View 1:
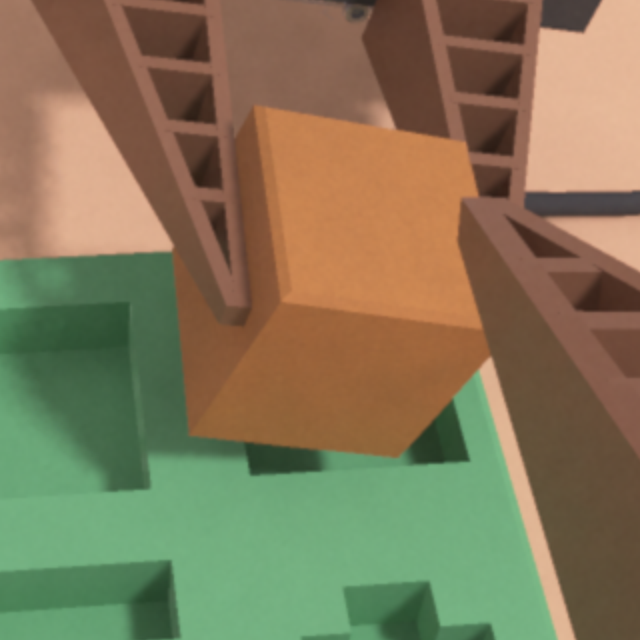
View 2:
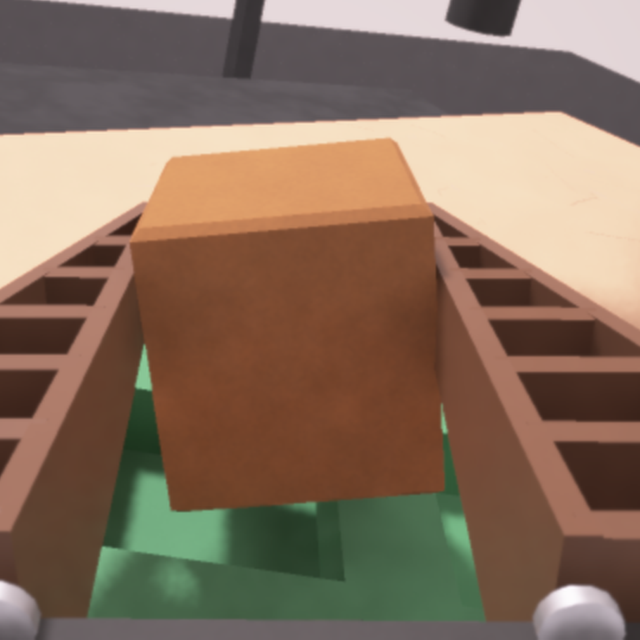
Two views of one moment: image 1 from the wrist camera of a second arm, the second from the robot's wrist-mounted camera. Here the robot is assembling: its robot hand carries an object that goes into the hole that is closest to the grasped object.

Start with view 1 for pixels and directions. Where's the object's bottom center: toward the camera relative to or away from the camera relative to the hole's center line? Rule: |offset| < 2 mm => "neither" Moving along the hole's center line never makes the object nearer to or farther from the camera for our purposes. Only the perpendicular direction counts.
Toward
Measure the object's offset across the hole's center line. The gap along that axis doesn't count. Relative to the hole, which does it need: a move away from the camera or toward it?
away
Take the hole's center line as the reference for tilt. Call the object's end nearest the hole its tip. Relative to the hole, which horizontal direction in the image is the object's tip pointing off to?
Left
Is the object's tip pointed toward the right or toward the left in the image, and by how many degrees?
Toward the left, 17°
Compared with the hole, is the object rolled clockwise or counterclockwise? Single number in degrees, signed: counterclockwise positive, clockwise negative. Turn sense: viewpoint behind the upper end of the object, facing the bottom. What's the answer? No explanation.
-1
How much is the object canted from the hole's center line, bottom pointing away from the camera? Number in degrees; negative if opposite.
0
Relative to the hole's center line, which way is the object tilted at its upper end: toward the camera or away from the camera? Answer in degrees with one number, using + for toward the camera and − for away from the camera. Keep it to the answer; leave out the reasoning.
0
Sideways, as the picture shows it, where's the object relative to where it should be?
Too far left
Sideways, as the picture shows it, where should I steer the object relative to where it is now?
Further right
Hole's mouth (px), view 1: (341, 378)
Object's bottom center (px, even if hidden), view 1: (279, 355)
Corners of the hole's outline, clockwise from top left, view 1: (221, 302), (423, 290), (470, 461), (249, 476)
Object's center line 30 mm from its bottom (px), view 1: (358, 245)
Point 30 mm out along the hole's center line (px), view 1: (365, 258)
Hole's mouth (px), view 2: (218, 472)
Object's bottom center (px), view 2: (304, 434)
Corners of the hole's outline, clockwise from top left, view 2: (117, 384), (329, 418), (345, 581), (74, 542)
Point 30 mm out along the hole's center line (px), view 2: (256, 292)
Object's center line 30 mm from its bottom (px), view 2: (285, 237)
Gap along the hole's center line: 8.3 mm
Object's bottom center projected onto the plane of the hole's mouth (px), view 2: (293, 480)
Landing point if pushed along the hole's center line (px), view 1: (275, 386)
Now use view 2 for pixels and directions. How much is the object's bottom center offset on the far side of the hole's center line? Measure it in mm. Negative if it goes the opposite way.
+2.2
